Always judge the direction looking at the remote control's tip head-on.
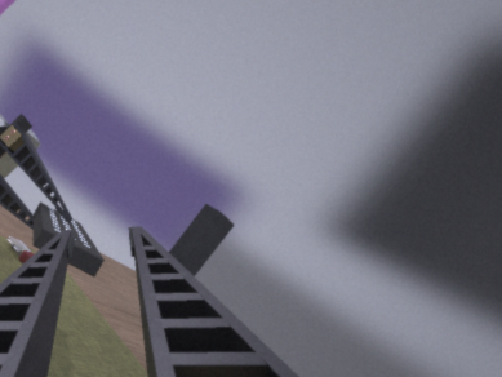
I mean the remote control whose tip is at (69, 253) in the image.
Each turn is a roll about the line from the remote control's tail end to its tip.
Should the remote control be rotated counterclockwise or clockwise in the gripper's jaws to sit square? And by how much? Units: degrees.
clockwise, 18°
